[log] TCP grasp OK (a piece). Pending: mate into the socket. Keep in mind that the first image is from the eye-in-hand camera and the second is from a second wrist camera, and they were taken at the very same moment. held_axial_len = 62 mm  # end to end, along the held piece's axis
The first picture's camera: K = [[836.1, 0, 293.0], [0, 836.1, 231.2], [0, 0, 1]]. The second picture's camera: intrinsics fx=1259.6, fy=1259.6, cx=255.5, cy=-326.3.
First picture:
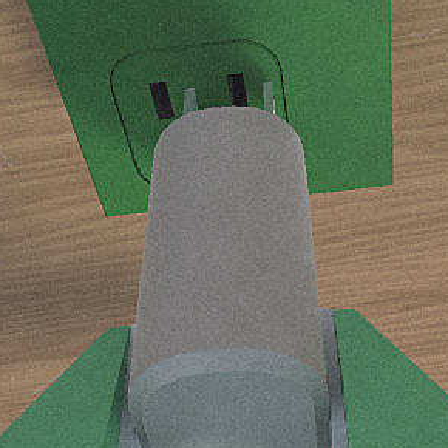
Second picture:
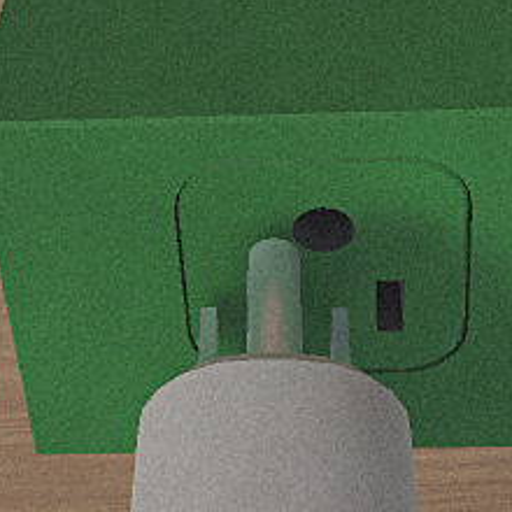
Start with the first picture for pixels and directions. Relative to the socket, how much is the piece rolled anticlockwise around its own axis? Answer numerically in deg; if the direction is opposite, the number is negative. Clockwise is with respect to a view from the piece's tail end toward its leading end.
-3

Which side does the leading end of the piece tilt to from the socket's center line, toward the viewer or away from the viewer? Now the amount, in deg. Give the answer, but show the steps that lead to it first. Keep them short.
If it were straight, the piece would be seen about 39° from end-on
It's seen about 36° from end-on
Its tail end leans 39 - 36 = 3° toward the viewer, so its leading end points away from the viewer
Answer: 3° away
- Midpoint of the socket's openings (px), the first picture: (204, 120)
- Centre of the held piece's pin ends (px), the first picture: (233, 125)
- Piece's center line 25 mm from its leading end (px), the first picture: (234, 226)
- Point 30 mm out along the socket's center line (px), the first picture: (201, 249)
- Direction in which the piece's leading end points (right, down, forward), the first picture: [-0.05, -0.69, 0.72]
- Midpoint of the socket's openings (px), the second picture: (325, 272)
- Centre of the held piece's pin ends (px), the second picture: (274, 291)
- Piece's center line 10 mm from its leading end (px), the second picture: (274, 392)
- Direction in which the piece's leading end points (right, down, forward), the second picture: [0.01, -0.47, 0.88]
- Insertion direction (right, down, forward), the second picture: [0.01, -0.44, 0.90]
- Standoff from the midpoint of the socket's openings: 2.0 mm
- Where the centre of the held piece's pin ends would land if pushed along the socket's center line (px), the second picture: (274, 273)
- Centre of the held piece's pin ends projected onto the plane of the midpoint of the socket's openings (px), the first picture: (233, 117)

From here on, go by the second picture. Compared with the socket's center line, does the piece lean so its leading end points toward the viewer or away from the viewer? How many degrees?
2° toward

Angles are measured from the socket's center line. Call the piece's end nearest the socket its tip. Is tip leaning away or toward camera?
toward
